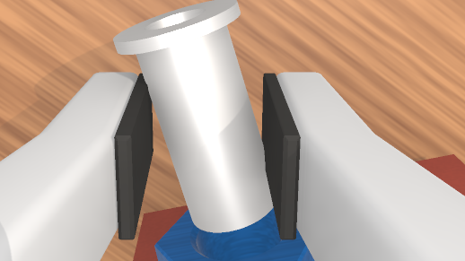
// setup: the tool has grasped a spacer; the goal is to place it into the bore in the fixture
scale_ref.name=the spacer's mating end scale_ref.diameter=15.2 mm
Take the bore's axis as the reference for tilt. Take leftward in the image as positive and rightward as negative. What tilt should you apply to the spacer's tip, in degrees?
5°
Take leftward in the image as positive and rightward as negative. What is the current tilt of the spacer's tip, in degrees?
-5°
